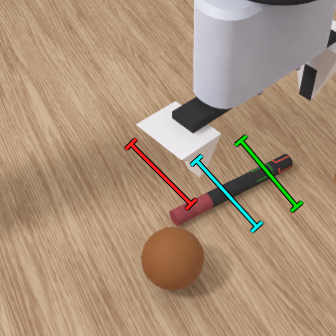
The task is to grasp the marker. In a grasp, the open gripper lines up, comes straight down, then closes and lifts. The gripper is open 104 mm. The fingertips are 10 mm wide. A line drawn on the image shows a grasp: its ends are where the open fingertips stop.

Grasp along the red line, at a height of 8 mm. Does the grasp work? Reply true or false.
false
